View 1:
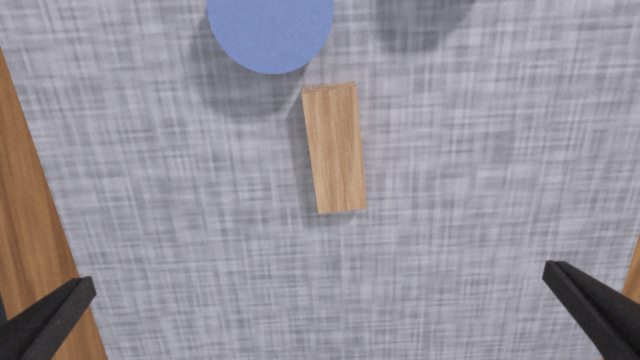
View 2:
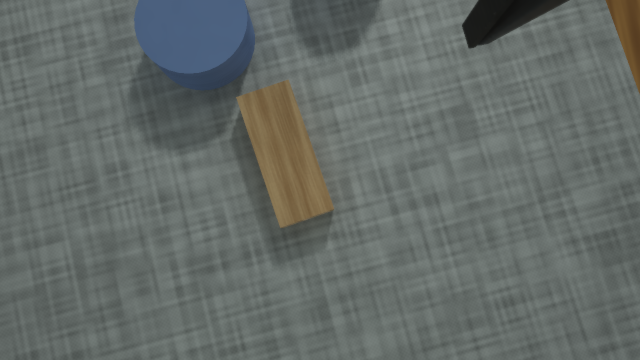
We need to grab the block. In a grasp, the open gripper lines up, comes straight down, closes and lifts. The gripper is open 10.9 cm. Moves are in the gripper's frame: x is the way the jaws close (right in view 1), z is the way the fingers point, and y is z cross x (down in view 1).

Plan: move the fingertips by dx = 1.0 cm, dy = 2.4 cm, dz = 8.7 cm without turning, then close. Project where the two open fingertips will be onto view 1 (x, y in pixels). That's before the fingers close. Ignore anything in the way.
(218, 204) and (459, 196)

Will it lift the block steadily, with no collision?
Yes.
